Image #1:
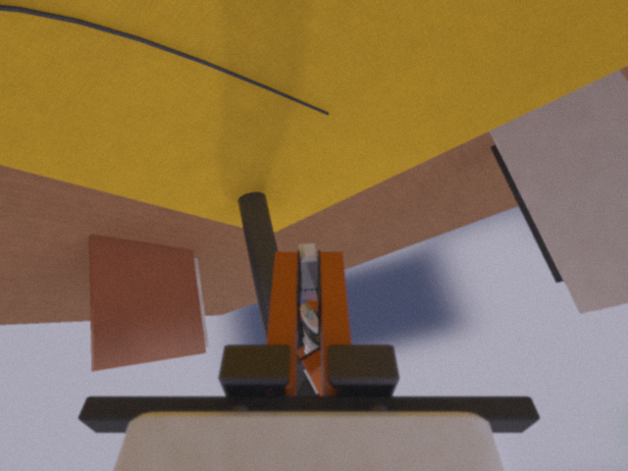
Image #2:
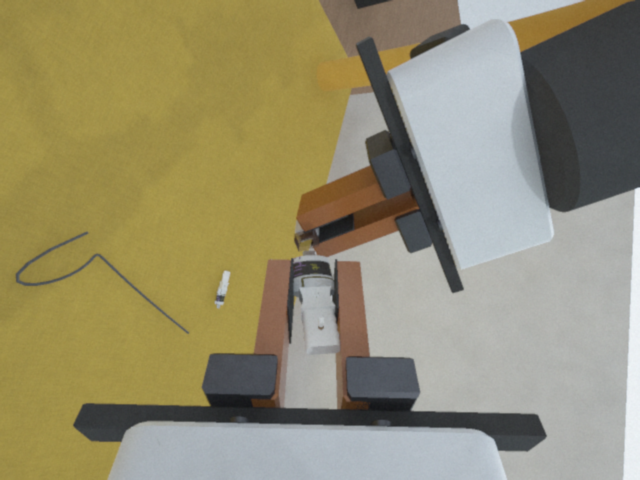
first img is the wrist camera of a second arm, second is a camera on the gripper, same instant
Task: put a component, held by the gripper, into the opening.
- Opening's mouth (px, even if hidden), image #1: (308, 292)
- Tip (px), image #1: (308, 306)
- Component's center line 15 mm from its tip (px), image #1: (311, 330)
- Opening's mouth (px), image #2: (306, 243)
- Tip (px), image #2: (308, 252)
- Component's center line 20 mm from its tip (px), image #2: (313, 284)
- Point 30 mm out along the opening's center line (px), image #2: (303, 288)
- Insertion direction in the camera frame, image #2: [0.01, -0.50, 0.87]
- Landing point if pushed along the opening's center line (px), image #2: (309, 242)
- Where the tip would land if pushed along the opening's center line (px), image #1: (308, 295)
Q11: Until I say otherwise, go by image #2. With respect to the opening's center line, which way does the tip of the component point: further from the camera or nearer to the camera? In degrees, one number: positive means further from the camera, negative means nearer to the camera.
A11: -1
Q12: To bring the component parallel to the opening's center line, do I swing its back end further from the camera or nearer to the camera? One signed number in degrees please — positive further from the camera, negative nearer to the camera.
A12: -1
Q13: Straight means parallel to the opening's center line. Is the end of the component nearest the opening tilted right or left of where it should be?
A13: left
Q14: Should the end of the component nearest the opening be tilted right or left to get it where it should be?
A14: right
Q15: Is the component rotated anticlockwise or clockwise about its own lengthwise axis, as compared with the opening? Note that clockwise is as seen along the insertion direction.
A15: Clockwise
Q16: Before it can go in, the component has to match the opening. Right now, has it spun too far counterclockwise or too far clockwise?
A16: clockwise
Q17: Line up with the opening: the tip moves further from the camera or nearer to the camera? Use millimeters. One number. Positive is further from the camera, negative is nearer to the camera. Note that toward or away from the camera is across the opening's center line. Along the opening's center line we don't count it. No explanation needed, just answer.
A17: 0.6
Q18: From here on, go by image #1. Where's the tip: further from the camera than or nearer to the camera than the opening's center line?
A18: Nearer
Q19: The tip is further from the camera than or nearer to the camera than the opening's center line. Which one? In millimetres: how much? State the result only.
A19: 1.3 mm nearer
